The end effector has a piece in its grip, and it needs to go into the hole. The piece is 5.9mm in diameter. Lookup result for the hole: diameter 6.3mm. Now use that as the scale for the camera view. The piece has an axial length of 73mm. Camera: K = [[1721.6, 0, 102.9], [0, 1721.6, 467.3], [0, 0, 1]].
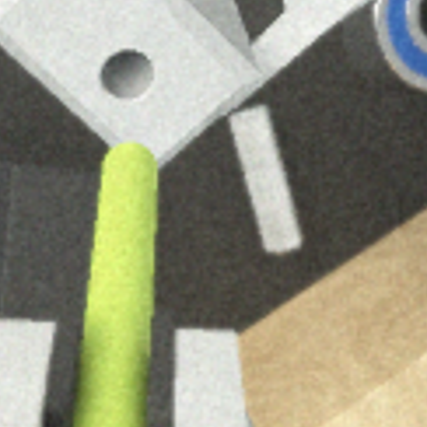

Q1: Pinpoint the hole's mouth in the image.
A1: x=128, y=76
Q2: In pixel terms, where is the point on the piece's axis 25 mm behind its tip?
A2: x=123, y=258
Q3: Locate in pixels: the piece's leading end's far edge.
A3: x=134, y=185
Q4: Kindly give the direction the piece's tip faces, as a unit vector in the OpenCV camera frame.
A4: [0.04, -0.51, 0.86]
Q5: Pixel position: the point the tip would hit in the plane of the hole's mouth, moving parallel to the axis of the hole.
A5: x=113, y=85
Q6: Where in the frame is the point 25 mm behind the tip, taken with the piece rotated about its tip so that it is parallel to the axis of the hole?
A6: x=157, y=288
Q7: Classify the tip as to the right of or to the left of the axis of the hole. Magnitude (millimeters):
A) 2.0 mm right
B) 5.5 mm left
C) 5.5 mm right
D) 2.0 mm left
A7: D
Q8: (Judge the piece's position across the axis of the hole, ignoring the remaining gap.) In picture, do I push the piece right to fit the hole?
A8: Yes
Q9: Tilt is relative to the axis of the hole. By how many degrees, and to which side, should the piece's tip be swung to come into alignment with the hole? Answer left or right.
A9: 6 degrees, left
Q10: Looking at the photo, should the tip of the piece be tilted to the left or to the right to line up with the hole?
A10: To the left.
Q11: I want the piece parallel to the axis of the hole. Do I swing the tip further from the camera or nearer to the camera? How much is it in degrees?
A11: Nearer, 9°
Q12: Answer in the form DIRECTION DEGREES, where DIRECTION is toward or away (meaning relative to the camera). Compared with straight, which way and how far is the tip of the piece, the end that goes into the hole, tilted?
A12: away 9
